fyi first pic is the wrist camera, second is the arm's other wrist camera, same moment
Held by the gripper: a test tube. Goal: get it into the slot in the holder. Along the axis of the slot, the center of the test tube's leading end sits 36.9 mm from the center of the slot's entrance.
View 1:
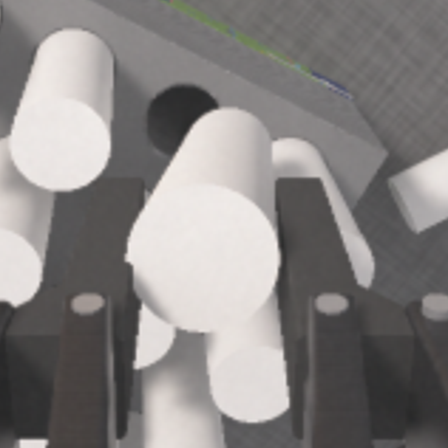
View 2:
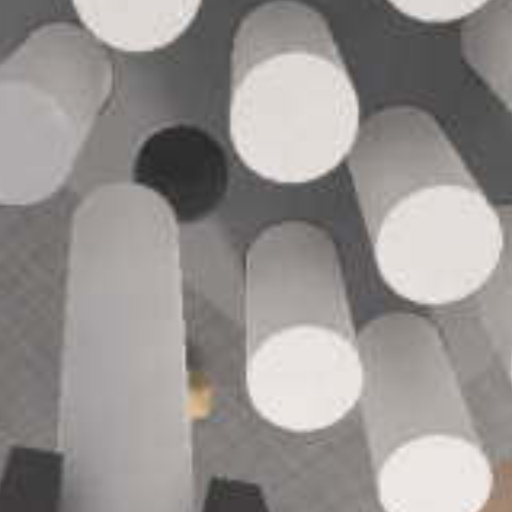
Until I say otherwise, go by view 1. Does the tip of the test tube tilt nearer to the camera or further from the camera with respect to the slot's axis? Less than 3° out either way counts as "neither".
further
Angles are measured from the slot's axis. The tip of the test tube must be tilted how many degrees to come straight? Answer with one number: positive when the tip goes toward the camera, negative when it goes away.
+13°
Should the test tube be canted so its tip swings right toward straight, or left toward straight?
Left
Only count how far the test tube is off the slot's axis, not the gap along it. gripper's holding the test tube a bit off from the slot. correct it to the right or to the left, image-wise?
to the left
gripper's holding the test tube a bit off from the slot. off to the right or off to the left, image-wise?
to the right
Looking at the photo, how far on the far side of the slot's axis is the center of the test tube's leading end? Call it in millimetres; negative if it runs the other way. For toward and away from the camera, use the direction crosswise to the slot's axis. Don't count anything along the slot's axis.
-2
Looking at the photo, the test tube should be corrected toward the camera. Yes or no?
No
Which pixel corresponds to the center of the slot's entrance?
(184, 123)
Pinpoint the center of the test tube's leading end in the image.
(228, 150)
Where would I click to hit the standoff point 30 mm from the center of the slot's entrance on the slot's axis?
(189, 157)
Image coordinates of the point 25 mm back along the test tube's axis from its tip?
(225, 164)
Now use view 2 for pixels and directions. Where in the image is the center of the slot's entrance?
(180, 175)
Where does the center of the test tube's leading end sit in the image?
(124, 228)
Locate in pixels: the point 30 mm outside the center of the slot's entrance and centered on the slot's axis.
(174, 210)
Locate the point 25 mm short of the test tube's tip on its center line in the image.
(124, 290)
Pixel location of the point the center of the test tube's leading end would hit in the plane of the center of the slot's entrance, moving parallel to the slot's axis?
(137, 183)
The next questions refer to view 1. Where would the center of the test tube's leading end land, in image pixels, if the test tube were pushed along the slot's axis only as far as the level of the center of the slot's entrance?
(217, 110)
